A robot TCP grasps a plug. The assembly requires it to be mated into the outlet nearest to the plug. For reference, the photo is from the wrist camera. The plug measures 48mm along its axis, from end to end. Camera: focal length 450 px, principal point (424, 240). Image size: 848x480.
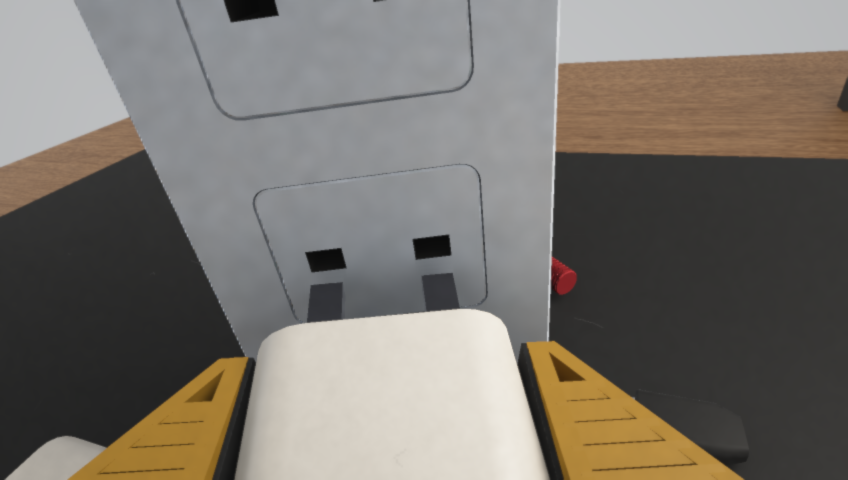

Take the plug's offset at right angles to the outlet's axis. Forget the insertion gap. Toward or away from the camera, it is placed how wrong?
Too far away from the camera

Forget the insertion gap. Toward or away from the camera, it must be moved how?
Toward the camera

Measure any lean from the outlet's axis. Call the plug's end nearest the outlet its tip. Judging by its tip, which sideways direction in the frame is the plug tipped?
Left

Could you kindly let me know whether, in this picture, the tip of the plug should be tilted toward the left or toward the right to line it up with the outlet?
The tip should be tilted toward the right.

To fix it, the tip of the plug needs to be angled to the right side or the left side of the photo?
It needs to be angled to the right side.

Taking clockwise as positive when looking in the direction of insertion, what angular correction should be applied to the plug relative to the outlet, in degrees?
-6°

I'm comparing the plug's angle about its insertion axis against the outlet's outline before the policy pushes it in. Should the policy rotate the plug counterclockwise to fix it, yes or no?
Yes.

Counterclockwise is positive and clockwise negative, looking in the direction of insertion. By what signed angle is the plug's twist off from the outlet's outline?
-6°

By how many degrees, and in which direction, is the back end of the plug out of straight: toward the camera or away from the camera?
10°, away from the camera

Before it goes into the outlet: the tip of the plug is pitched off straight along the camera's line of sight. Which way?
Toward the lens

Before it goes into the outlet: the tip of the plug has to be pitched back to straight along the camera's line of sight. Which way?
Away from the lens

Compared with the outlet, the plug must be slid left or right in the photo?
Left

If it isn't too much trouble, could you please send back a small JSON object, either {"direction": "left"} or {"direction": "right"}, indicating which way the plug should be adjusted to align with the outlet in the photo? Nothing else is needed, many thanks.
{"direction": "left"}

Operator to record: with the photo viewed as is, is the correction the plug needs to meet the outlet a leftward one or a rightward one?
Leftward
